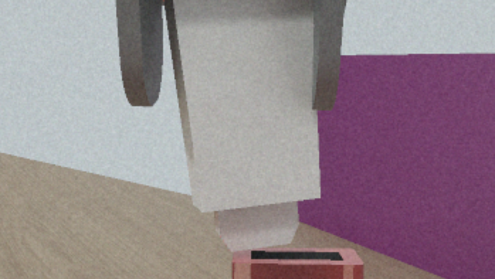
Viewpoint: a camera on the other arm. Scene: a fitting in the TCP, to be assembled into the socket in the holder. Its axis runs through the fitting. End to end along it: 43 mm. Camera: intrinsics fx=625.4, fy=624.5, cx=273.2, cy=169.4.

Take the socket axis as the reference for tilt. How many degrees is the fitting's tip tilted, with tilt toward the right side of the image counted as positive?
6°
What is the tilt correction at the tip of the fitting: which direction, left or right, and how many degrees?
Left, 6°
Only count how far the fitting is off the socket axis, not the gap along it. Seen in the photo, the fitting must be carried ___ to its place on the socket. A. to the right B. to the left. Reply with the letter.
A
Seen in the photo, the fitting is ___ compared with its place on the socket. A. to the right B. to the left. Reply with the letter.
B
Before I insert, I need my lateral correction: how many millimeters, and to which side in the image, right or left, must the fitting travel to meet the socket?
4.5 mm, right
